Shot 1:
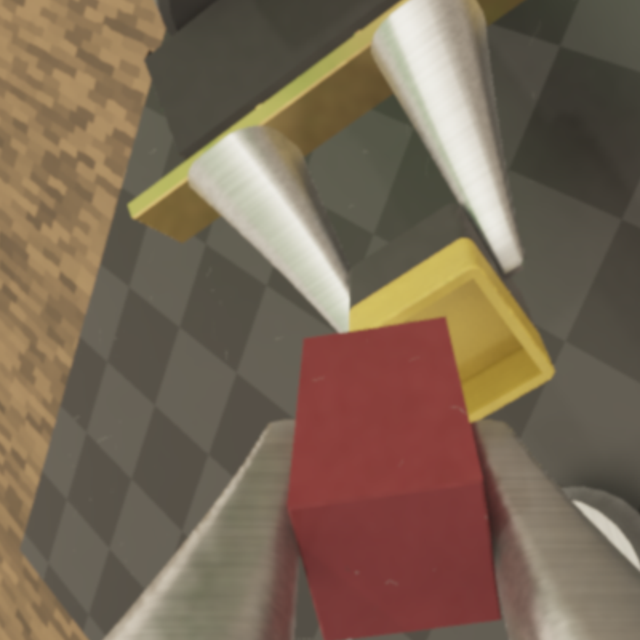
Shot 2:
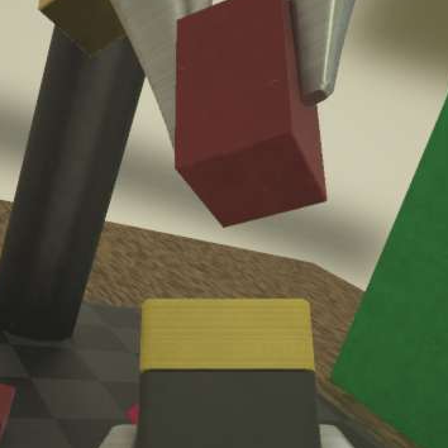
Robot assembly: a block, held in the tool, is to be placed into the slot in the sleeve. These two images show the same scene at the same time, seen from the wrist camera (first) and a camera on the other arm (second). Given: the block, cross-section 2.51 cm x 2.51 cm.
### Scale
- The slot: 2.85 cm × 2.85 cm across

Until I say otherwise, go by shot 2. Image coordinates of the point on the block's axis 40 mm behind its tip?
(247,48)
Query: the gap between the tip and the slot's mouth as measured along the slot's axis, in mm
25.7 mm
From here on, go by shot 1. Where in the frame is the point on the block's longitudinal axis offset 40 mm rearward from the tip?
(397,549)
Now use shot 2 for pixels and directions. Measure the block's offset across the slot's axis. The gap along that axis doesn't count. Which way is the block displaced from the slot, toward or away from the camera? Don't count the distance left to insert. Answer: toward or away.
toward
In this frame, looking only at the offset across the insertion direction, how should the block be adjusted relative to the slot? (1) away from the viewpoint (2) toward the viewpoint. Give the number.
1
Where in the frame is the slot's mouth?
(222,331)
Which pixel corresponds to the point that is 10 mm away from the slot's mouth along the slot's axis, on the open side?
(221,290)
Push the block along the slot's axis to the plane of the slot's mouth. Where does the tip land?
(259,295)
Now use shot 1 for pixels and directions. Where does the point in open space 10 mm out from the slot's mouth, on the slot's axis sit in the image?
(458,386)
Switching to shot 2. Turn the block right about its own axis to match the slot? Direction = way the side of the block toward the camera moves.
yes
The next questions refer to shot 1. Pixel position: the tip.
(385,385)
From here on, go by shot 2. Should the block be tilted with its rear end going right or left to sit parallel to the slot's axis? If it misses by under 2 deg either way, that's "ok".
ok
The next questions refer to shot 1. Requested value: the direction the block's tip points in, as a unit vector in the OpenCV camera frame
[0.00, -0.43, 0.90]
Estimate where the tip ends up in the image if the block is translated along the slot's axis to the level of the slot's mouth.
(380,317)
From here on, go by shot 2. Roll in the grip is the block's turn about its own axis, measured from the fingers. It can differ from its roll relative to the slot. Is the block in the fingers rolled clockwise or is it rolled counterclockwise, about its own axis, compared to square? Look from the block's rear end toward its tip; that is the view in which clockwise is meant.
counterclockwise
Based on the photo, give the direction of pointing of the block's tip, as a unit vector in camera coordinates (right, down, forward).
[0.00, 0.91, -0.42]
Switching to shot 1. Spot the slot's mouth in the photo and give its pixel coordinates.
(452,360)
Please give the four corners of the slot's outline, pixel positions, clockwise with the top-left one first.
(360,348), (473,278), (542,373), (433,435)
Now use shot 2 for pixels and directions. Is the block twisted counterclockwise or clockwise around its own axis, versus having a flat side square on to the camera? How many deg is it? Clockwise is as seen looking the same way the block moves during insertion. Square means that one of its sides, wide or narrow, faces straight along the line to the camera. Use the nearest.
clockwise, 19 deg
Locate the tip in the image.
(253,186)
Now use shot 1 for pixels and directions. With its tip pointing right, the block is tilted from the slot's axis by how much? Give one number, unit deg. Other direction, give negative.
0
